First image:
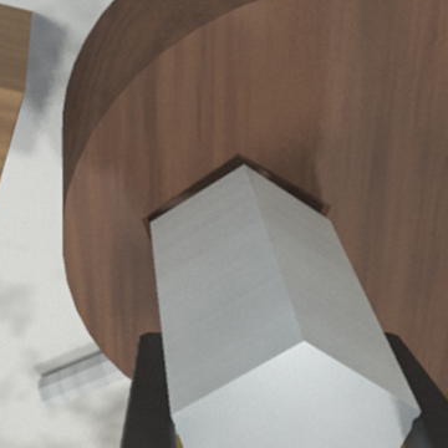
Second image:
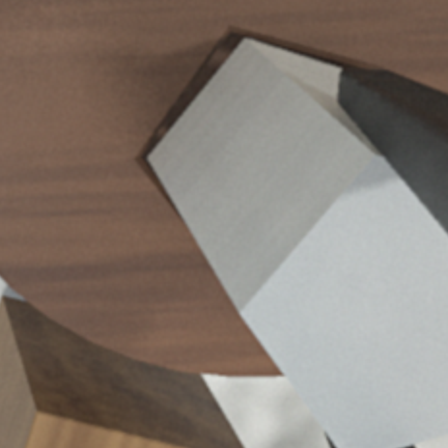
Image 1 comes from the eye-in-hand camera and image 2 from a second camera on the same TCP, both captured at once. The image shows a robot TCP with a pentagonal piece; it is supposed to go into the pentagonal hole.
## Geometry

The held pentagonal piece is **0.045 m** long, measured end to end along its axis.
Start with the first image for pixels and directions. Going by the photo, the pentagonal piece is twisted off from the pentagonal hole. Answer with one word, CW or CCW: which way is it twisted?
CW

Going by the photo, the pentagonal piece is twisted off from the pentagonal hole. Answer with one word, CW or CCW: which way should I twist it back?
CCW

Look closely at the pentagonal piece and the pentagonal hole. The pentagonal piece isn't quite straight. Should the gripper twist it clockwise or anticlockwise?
anticlockwise

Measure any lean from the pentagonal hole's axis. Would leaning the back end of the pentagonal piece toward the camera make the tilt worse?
Yes

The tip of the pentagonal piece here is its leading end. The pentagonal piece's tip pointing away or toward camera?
away

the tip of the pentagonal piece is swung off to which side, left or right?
right

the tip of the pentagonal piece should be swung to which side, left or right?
left
